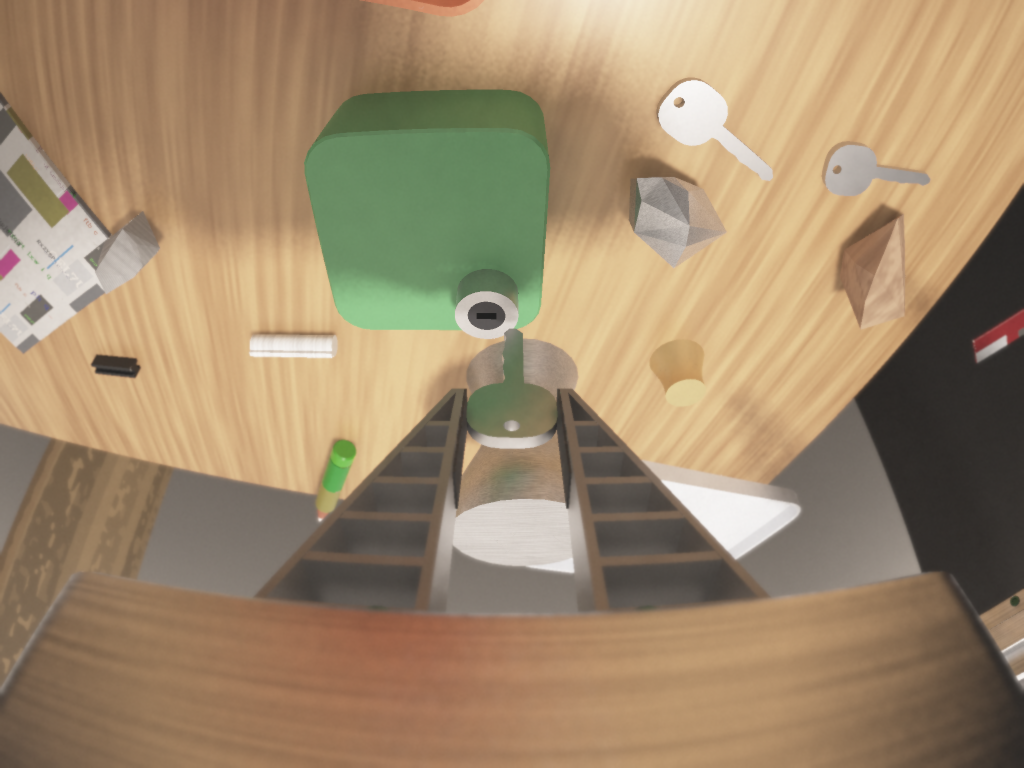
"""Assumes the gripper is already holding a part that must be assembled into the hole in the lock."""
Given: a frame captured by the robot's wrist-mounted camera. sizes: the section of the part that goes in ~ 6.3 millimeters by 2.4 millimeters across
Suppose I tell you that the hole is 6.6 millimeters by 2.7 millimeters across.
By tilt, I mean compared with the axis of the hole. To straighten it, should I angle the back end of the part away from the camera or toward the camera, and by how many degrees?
Away from the camera, 14 degrees

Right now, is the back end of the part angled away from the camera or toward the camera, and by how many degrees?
Toward the camera, 14 degrees

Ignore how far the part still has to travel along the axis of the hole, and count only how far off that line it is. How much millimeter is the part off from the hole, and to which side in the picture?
8.5 mm to the right

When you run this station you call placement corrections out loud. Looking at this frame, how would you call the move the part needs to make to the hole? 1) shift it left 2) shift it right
1

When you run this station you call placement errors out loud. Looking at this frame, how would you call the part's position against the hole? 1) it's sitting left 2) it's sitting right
2
